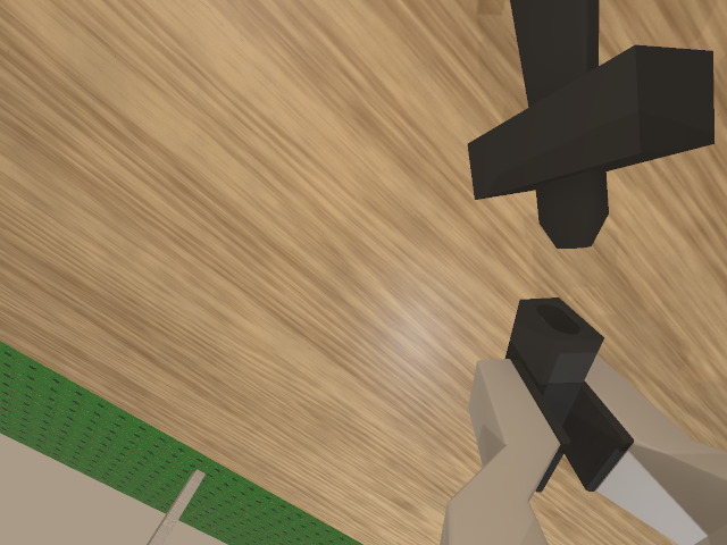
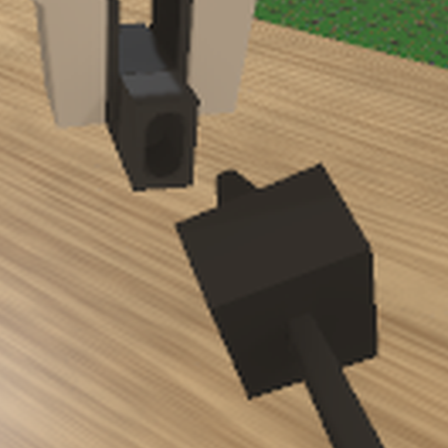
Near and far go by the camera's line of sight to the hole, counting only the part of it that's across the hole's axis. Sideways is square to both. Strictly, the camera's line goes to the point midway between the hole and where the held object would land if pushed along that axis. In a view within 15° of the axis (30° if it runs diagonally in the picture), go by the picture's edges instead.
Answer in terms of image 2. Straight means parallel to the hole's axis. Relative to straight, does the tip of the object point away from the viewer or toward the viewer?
toward
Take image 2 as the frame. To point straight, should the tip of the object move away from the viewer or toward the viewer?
away
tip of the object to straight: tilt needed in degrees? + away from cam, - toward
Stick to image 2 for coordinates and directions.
+21.5°
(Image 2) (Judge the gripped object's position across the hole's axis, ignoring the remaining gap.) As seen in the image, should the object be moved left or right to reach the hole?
Left
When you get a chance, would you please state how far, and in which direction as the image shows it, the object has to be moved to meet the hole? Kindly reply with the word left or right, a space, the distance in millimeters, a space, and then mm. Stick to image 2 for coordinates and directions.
left 5 mm
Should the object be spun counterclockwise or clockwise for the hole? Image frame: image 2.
Clockwise
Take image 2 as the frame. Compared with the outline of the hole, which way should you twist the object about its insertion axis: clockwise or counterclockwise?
Twist it clockwise.
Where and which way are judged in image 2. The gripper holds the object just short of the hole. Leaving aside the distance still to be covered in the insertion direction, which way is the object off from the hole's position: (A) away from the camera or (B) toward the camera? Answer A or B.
B
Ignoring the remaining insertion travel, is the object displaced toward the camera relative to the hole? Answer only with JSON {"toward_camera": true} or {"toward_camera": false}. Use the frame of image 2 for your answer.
{"toward_camera": true}
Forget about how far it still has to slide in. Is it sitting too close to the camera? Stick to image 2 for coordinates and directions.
Yes
